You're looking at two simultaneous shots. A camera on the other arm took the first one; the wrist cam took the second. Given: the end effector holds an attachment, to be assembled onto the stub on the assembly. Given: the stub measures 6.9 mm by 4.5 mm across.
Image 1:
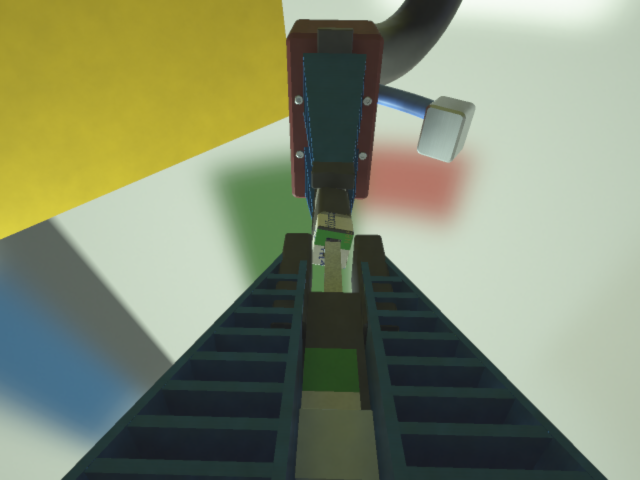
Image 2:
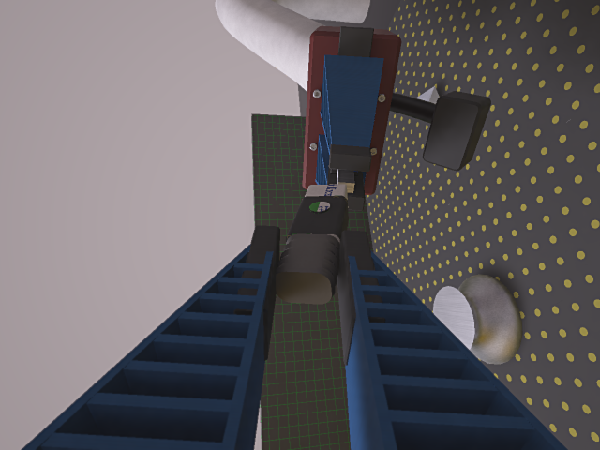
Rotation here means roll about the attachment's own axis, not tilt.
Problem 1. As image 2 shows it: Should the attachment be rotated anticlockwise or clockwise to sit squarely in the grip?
clockwise
